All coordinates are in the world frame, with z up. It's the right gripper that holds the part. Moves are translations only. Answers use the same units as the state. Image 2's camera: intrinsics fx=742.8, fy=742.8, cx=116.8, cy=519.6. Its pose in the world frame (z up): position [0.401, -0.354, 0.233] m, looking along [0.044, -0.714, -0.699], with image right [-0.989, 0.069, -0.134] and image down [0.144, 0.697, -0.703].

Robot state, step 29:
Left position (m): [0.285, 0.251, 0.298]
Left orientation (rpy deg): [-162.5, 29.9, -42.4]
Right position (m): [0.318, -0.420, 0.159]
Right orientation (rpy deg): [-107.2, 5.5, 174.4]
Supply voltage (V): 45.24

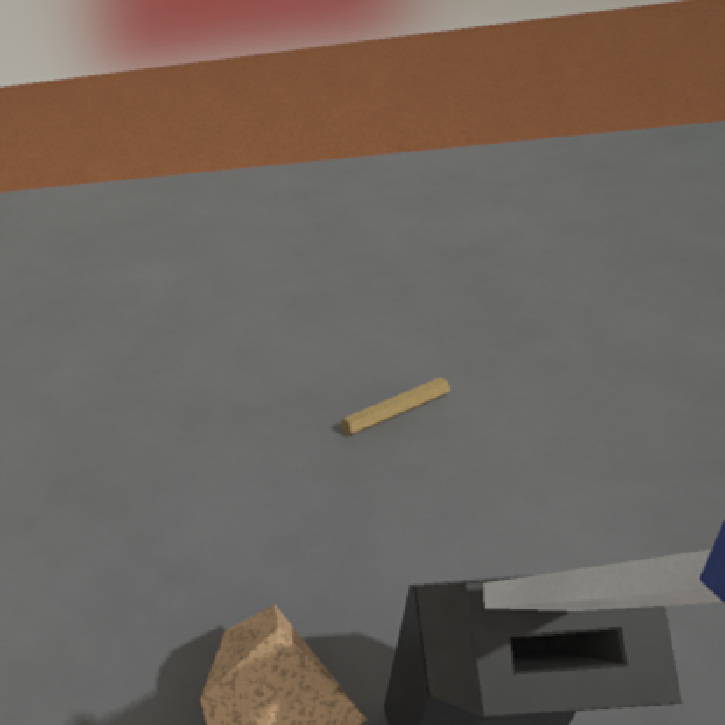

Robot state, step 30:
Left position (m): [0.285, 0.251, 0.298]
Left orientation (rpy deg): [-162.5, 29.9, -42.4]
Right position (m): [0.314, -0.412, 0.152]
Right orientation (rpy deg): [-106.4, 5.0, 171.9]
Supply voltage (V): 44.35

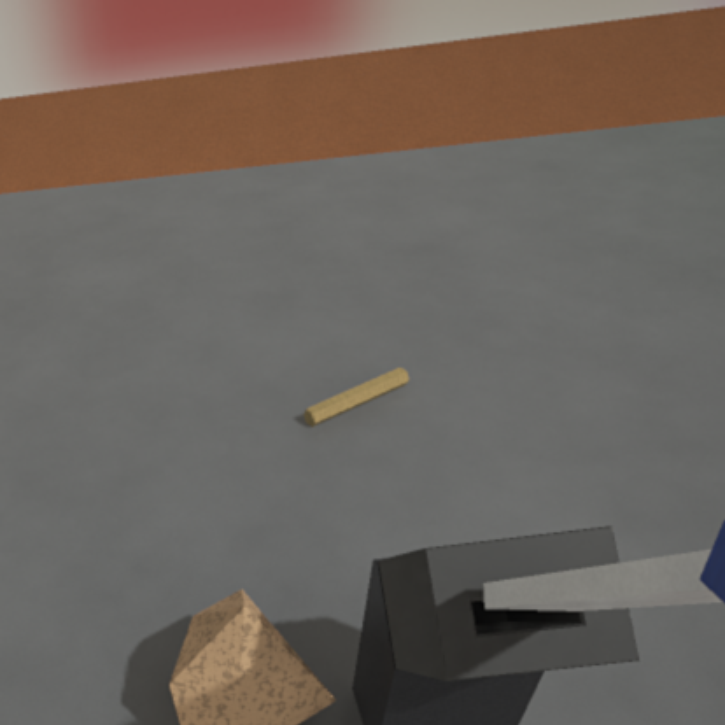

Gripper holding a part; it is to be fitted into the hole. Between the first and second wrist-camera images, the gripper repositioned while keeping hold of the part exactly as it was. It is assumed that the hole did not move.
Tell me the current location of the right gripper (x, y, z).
[0.314, -0.412, 0.152]
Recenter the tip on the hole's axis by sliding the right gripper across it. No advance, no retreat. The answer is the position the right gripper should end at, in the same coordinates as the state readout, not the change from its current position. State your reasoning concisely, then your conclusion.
Now at [0.314, -0.412, 0.152]
Move by [0.000, 0.003, -0.002]
x: 0.314 + 0.000 = 0.314
y: -0.412 + 0.003 = -0.409
z: 0.152 - 0.002 = 0.150
=> [0.314, -0.409, 0.150]
